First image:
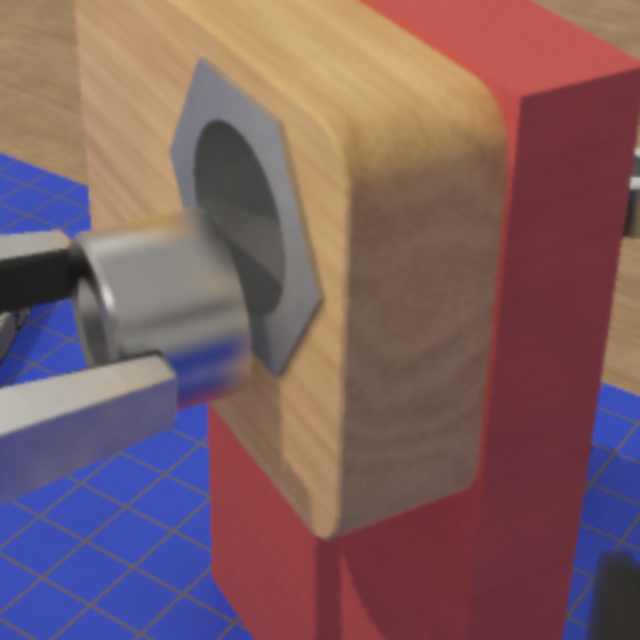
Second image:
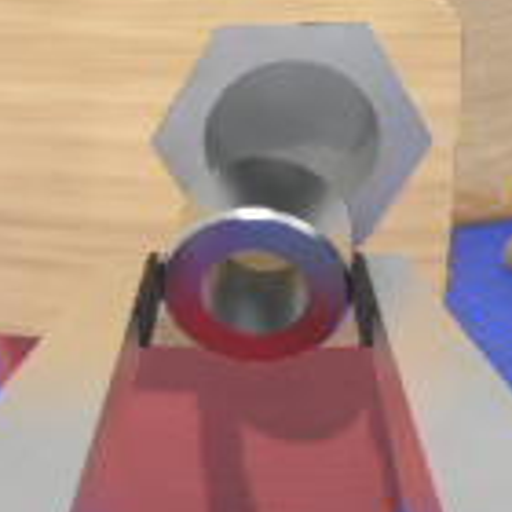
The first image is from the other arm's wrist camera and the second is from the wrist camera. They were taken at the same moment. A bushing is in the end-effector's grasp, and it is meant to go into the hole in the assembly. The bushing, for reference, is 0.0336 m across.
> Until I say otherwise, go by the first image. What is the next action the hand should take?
Tilt the bushing's rear end 5° to the near side, pivoting on its leading end. Shift the bushing 12 mm toward the top of the picture and 15 mm to the near side. Then push it straight in.
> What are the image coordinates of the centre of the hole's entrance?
[237, 219]
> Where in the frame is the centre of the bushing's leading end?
[216, 300]
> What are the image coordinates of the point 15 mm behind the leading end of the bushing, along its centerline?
[134, 320]
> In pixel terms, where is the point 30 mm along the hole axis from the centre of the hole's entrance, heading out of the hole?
[66, 264]
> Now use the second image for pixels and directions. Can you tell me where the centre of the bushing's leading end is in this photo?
[264, 232]
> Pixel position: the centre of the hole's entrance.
[292, 143]
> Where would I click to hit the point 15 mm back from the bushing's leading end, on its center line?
[257, 272]
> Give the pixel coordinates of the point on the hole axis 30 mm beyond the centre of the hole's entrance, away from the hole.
[299, 214]
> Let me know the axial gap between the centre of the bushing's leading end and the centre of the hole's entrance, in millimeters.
2 mm
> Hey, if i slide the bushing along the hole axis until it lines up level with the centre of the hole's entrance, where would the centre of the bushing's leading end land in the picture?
[264, 228]
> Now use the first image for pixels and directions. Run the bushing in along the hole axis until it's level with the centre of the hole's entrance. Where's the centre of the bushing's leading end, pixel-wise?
[225, 297]
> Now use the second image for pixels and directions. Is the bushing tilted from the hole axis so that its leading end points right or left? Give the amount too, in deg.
right, 5°
